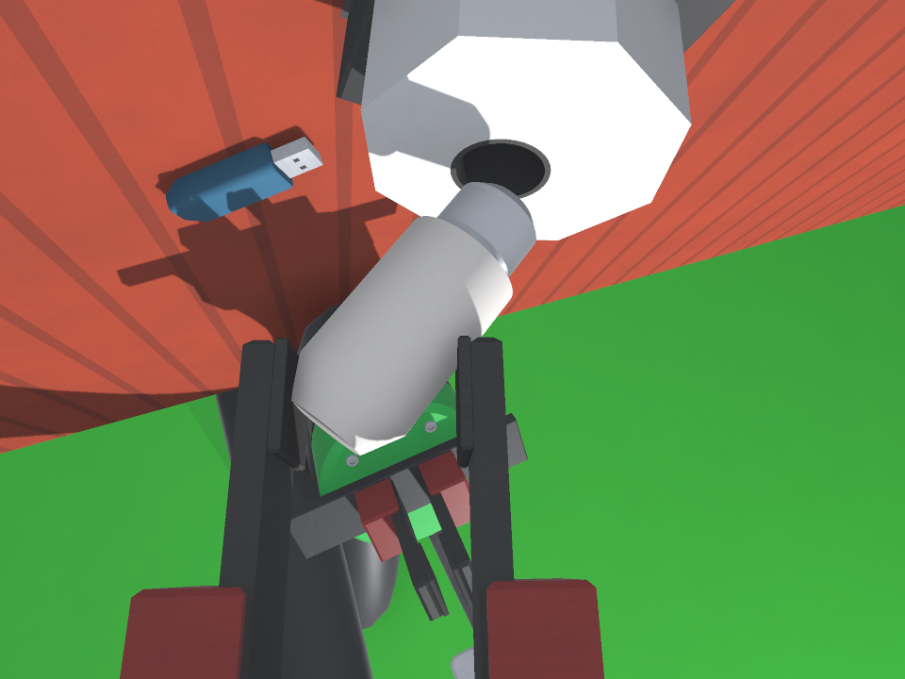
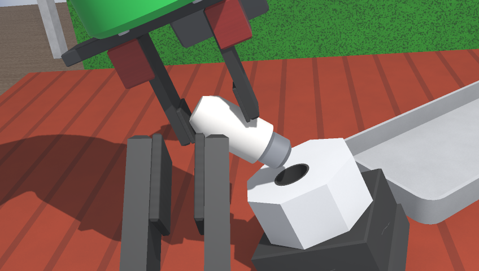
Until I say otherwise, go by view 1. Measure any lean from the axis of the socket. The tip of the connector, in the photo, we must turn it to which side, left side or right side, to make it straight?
left
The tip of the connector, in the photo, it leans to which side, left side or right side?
right
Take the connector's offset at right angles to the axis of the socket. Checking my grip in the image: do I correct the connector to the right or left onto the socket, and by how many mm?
Left, 1.2 mm
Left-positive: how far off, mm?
-1.2 mm
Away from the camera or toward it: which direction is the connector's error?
Toward the camera.
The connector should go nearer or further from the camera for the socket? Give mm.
Further, 2.2 mm.
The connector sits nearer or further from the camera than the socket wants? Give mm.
Nearer, 2.2 mm.
